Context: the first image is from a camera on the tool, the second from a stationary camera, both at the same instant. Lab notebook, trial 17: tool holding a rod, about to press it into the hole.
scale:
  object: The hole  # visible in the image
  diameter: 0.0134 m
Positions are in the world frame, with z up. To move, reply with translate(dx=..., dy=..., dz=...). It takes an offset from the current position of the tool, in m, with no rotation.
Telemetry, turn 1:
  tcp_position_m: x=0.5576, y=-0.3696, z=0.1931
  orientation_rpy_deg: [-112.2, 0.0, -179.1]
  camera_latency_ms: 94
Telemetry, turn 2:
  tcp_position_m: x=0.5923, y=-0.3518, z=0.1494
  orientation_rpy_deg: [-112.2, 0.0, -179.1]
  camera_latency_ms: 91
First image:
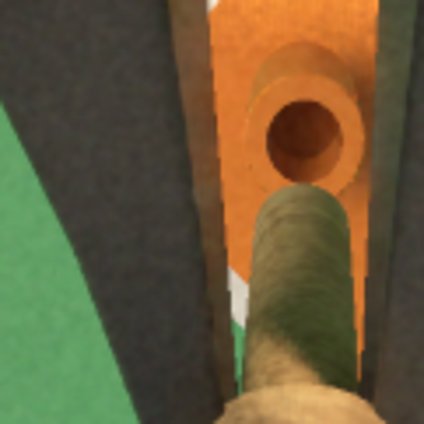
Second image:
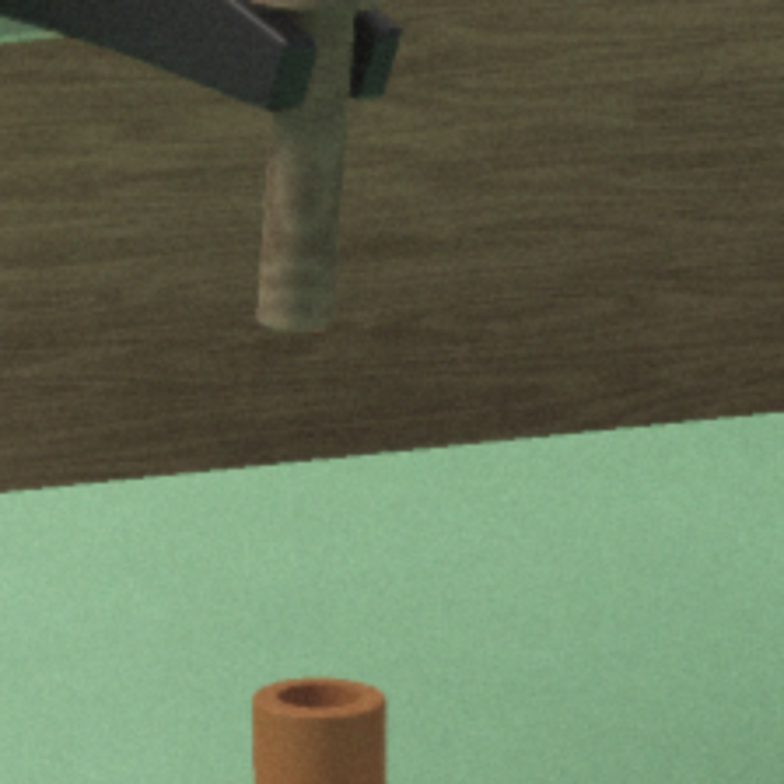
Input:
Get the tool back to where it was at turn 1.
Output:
translate(dx=-0.0347, dy=-0.0178, dz=0.0437)
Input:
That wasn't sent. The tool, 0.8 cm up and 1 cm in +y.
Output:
translate(dx=0.0000, dy=0.0100, dz=0.0080)
